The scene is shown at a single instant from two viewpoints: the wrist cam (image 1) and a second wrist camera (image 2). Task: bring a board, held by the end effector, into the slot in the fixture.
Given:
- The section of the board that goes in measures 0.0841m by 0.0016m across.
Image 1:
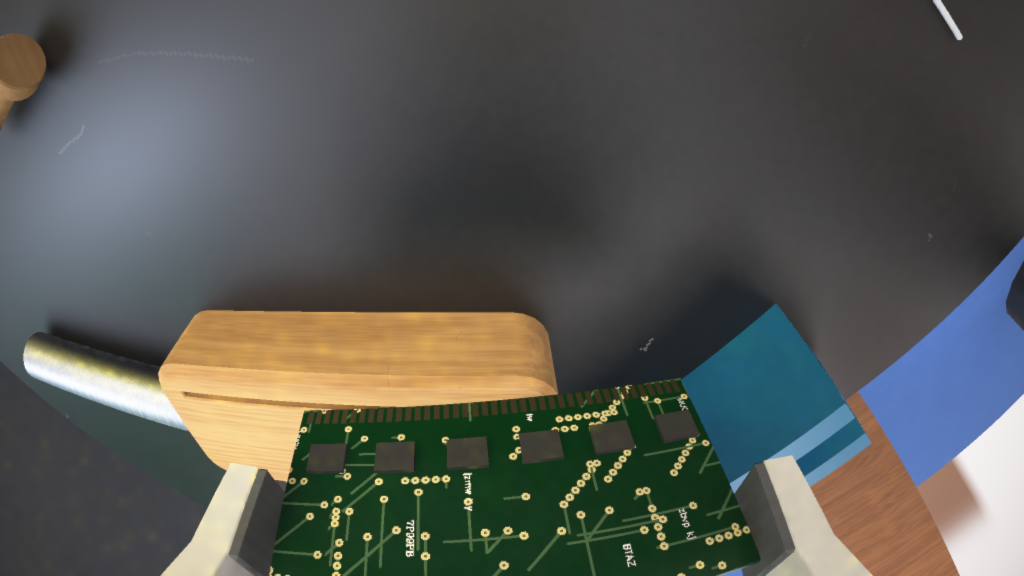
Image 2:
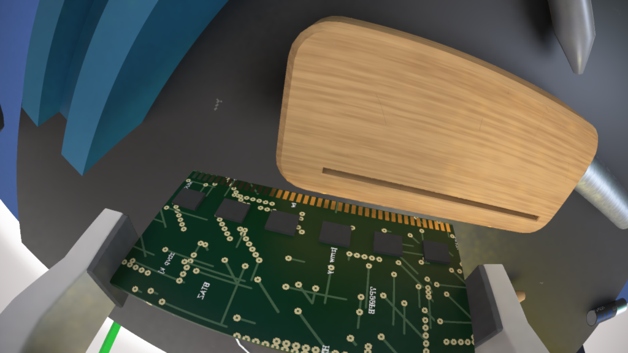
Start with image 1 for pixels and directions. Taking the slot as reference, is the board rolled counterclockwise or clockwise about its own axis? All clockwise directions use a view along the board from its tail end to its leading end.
counterclockwise

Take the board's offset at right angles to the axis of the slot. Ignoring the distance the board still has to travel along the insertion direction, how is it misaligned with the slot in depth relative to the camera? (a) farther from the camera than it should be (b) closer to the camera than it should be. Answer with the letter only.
b

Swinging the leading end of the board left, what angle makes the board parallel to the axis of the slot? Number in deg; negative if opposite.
-3

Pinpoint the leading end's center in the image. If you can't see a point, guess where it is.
(493, 402)

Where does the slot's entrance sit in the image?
(321, 407)

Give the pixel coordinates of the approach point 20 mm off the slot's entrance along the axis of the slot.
(301, 478)

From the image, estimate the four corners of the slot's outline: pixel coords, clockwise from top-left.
(186, 392), (492, 408), (492, 414), (189, 398)

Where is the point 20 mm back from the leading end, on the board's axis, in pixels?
(502, 484)

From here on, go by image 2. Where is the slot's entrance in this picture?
(452, 199)

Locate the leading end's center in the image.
(320, 199)

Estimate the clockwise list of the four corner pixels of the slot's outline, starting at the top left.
(328, 169), (537, 216), (534, 220), (326, 175)

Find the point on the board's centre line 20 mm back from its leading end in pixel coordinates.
(306, 252)

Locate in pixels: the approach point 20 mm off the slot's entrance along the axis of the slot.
(468, 248)

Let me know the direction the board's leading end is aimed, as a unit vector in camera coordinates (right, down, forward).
[0.18, -0.59, 0.79]

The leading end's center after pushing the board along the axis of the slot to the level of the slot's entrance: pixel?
(321, 191)

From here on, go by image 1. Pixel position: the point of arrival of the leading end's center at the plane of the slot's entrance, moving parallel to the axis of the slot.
(493, 389)

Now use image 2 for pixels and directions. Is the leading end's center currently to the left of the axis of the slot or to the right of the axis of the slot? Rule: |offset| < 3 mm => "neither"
left
